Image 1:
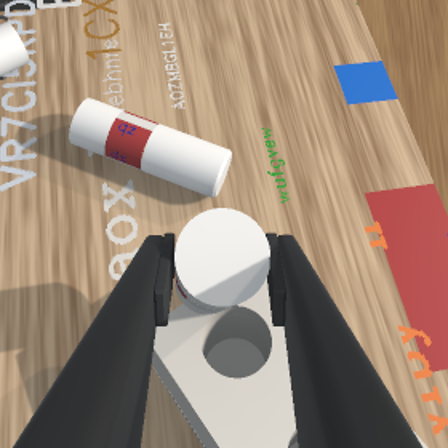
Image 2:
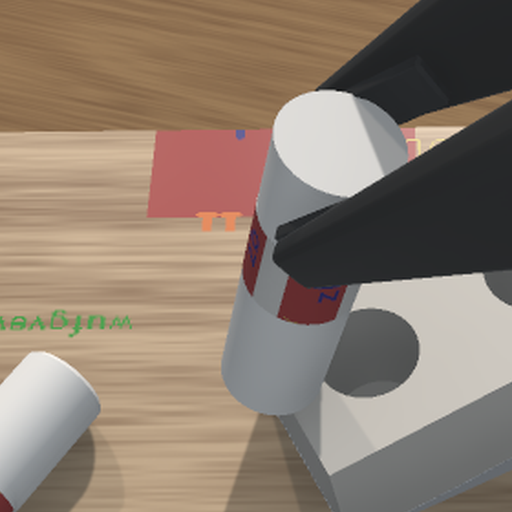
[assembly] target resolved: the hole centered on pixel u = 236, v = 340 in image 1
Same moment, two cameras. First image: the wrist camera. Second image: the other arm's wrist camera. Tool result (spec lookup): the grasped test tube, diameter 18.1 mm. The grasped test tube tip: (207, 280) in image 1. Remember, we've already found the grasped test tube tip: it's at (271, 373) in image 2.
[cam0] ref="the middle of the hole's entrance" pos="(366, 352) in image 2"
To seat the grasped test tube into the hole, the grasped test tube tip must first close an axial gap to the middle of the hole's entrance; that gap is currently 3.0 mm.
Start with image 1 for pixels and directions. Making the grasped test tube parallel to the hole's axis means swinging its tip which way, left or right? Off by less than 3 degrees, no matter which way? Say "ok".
Right
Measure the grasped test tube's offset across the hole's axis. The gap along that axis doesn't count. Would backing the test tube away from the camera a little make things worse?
Yes
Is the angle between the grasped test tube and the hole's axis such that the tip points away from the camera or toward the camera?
Away
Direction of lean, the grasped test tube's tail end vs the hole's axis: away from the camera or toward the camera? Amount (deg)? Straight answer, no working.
20 degrees toward
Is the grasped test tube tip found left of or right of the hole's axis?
Left
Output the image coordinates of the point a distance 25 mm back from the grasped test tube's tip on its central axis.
(212, 271)
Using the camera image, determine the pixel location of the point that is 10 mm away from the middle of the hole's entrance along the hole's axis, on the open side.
(237, 326)
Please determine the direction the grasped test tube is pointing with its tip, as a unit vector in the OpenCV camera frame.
[-0.07, 0.35, 0.93]
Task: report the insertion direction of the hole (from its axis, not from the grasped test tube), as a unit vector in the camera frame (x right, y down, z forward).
[0.00, 0.65, 0.76]
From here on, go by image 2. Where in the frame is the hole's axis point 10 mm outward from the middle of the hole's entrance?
(360, 320)
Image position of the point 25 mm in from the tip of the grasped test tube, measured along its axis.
(297, 287)
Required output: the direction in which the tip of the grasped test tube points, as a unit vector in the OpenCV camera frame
[-0.21, 0.42, 0.88]
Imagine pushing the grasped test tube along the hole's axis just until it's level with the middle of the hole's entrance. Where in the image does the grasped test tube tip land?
(274, 382)
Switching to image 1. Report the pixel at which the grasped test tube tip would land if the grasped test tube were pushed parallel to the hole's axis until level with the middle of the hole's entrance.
(207, 284)
